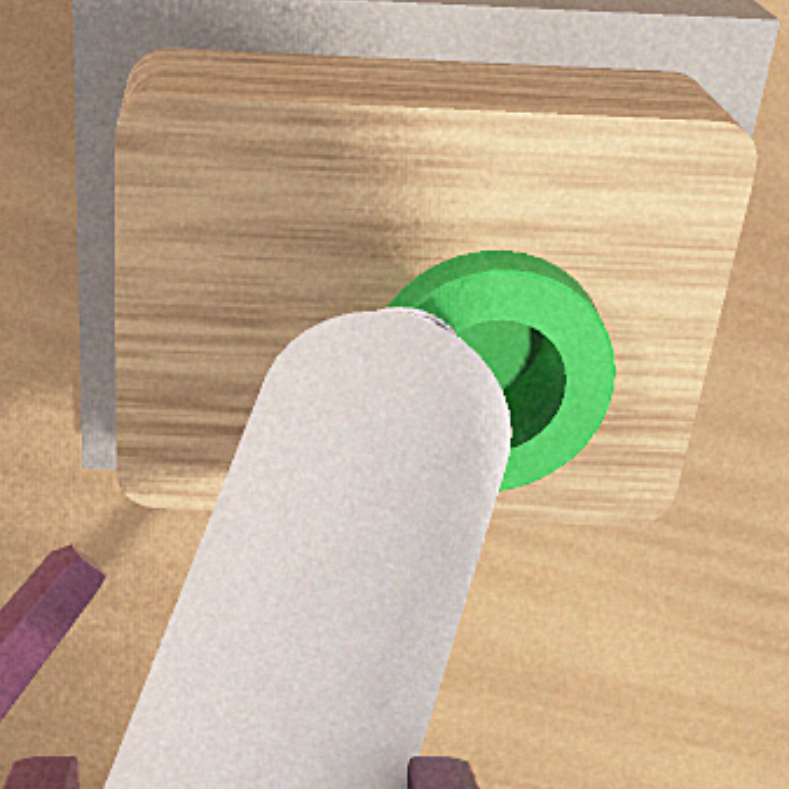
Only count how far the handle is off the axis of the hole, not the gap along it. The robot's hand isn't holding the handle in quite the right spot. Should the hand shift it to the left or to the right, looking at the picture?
It should shift it to the right.

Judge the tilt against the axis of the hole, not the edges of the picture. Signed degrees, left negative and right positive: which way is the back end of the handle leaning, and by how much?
-13°

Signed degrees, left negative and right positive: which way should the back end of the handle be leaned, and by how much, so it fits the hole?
+13°

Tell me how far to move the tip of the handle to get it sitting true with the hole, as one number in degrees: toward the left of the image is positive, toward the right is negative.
13°

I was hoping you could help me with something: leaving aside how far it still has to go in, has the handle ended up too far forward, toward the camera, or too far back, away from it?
forward

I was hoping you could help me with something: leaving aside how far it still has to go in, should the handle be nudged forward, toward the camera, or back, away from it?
back
